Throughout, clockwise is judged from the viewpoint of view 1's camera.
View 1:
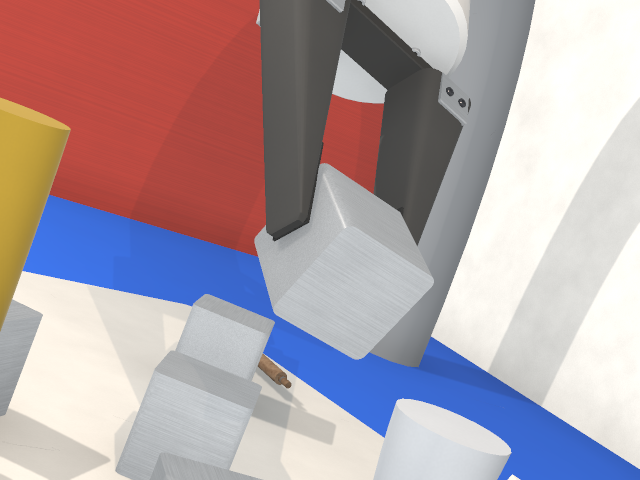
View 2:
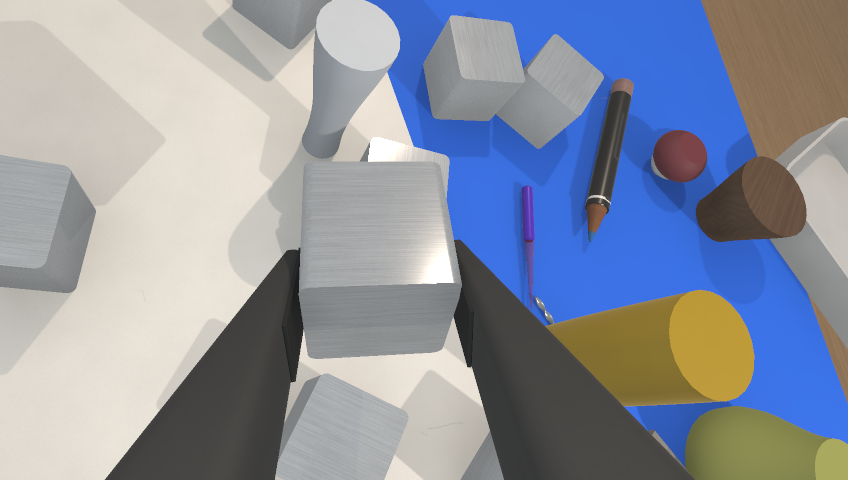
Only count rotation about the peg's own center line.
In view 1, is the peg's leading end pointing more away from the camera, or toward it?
toward

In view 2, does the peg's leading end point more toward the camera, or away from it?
away

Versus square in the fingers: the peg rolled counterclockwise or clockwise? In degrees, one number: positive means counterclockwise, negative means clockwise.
4
